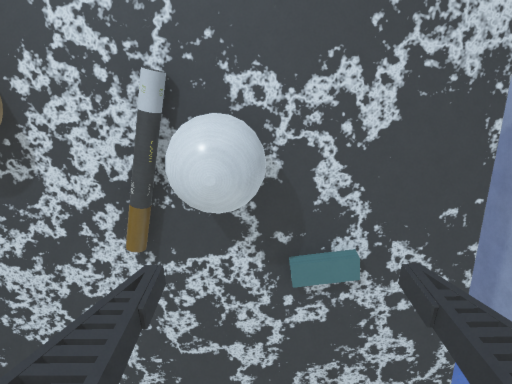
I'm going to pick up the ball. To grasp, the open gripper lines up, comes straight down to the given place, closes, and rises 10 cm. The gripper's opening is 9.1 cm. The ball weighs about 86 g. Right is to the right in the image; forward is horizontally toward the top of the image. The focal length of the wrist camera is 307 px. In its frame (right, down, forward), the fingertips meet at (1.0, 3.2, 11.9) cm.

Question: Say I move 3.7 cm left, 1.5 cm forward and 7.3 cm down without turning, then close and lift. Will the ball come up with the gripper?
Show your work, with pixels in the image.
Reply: Open fingertips: (133, 176) and (288, 175)
Their height above the table: 5.6 cm
Way in: clear.
The fingers overlap it by 0.9 cm from their tips.
They meet a corner or a slope.
That's too steep for friction to hold.
Answer: No.
